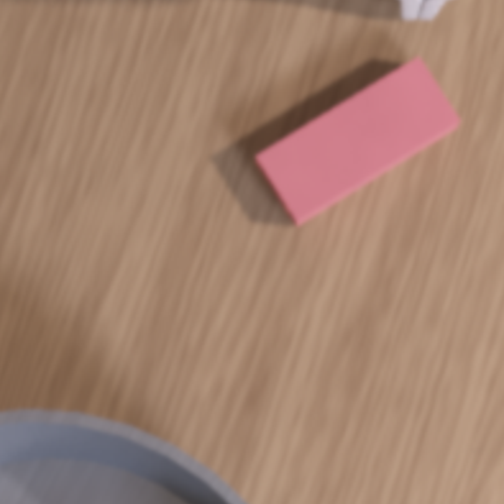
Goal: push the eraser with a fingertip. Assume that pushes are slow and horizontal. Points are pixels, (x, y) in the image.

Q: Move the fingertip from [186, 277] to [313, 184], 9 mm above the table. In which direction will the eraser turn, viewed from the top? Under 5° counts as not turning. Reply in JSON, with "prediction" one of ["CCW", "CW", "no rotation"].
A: {"prediction": "no rotation"}
